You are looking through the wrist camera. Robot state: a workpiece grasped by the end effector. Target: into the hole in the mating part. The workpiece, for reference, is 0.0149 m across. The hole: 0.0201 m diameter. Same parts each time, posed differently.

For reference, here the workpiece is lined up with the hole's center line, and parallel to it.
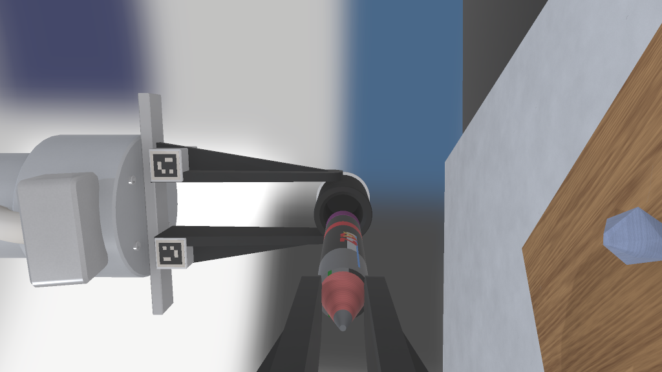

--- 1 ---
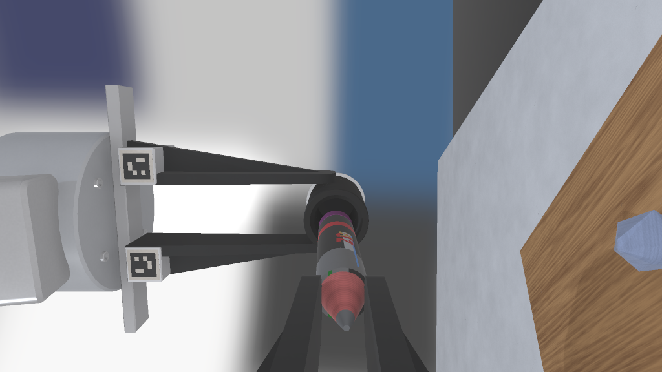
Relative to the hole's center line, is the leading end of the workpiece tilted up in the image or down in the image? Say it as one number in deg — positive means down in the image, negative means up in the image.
0.0
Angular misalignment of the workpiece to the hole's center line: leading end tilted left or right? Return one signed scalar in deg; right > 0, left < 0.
-1.2

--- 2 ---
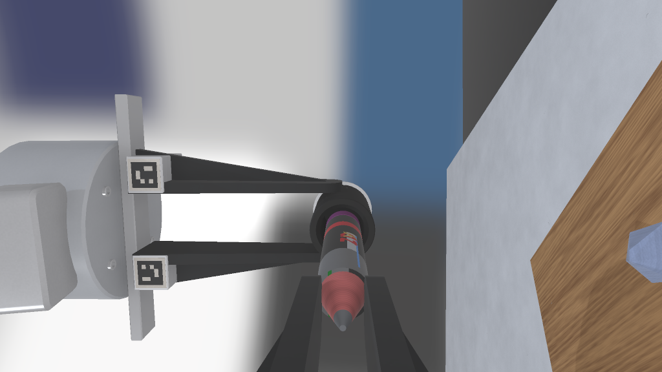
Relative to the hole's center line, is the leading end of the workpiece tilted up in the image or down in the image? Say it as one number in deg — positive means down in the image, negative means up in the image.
-0.9
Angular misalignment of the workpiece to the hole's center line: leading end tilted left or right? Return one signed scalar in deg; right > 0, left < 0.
0.0

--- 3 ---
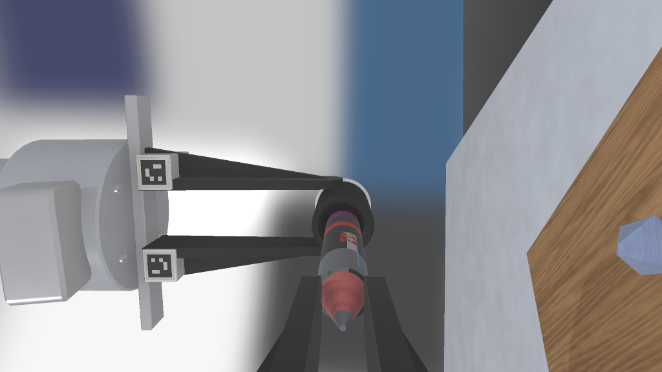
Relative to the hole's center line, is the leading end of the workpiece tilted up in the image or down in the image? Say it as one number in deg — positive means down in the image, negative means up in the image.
0.0
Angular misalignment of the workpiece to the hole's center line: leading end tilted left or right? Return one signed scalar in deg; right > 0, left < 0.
0.0

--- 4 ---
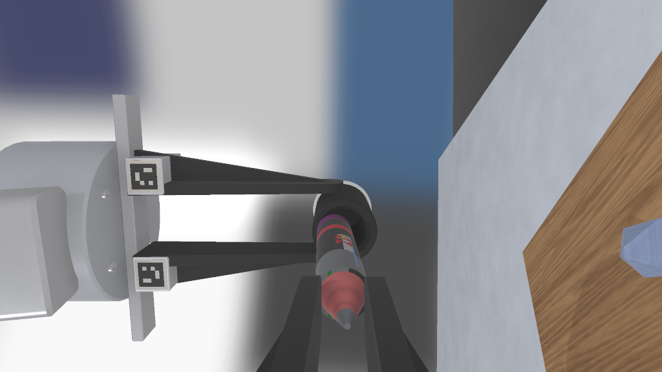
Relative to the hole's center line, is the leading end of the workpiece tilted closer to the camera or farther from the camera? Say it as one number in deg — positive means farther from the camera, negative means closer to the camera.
1.8
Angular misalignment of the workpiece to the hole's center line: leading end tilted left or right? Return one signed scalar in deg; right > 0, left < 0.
-1.8

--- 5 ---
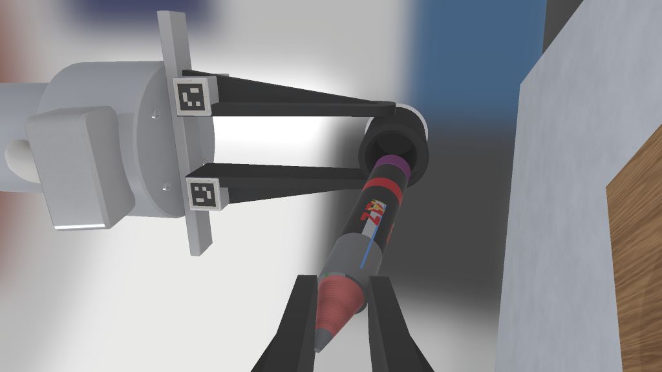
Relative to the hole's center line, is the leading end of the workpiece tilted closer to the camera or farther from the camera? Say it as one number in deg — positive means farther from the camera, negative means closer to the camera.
-11.2
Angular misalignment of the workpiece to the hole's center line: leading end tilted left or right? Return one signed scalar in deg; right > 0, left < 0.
7.3
